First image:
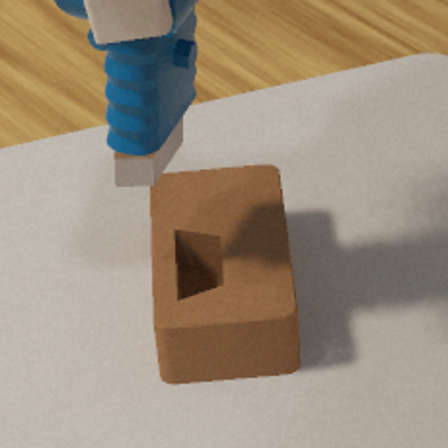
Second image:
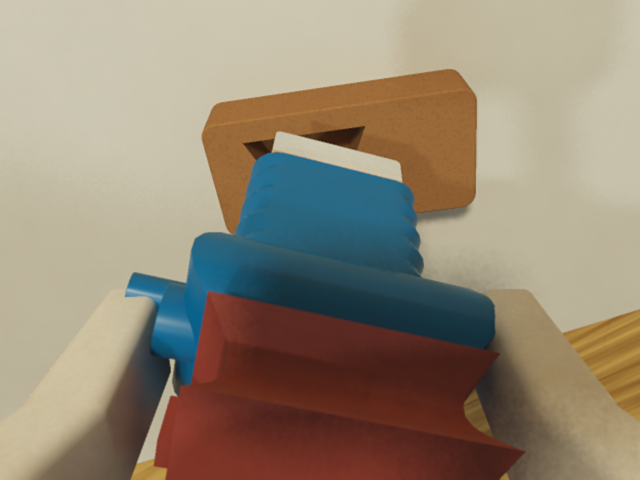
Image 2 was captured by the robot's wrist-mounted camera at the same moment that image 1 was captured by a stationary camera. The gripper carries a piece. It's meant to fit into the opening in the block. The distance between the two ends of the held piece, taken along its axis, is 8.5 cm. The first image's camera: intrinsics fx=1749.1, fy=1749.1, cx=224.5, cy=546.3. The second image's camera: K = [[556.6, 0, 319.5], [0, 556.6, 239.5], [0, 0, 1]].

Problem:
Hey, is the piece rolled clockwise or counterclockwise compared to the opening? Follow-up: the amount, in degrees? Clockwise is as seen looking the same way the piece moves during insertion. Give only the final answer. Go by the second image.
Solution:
22.8° clockwise
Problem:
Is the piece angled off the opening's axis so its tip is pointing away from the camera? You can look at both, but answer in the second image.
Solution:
No
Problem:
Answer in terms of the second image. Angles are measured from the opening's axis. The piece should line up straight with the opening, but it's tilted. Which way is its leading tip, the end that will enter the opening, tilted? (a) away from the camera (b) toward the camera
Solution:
b
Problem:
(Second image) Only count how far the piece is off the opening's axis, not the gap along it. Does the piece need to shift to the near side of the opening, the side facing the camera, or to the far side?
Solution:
far
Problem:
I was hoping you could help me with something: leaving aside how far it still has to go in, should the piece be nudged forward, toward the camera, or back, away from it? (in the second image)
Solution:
back
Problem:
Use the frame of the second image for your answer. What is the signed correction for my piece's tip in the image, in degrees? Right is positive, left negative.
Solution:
-3.9°
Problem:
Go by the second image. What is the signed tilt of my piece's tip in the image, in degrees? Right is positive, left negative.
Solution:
3.9°
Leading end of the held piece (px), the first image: [152, 161]
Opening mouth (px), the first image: [199, 262]
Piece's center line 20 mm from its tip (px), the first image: [152, 98]
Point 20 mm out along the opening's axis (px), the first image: [192, 200]
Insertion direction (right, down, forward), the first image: [0.07, 0.74, 0.67]
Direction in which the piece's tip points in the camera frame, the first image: [-0.02, 0.69, 0.73]
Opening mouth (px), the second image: [307, 154]
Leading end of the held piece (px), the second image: [334, 161]
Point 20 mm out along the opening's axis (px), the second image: [307, 185]
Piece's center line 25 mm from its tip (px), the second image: [330, 222]
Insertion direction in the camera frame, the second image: [-0.02, -0.55, 0.83]
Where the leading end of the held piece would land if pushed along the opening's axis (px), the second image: [330, 119]
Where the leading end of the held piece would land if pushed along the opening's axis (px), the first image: [162, 249]
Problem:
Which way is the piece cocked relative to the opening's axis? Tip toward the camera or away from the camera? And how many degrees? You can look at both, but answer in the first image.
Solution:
4.7° away
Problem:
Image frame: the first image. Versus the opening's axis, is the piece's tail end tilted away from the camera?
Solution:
No
